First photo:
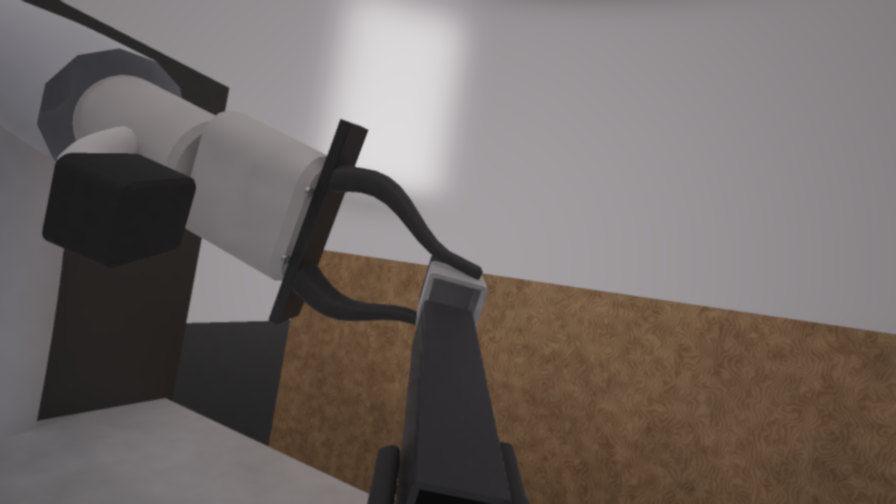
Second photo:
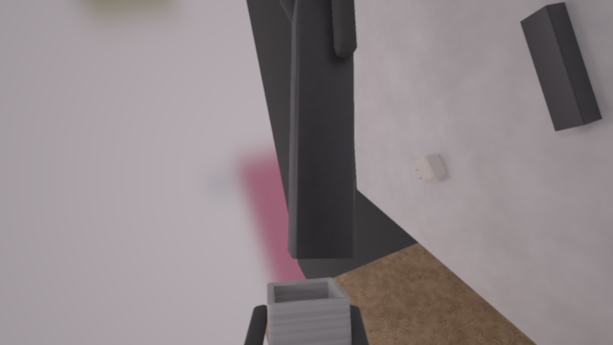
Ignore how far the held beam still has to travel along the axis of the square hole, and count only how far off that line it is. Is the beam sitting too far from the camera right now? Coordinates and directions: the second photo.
No
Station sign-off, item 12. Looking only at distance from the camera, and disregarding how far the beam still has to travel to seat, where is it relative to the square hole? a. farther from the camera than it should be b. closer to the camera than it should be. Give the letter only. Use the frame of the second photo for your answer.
b
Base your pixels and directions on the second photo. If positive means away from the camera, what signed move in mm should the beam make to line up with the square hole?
+2 mm
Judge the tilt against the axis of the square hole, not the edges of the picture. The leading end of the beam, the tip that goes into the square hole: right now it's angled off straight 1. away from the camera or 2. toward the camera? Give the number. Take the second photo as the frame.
2
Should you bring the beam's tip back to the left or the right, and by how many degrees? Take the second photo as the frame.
The right, 3.2°
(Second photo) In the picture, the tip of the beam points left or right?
left
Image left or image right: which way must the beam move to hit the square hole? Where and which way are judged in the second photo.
Image left
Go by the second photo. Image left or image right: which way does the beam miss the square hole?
Image right
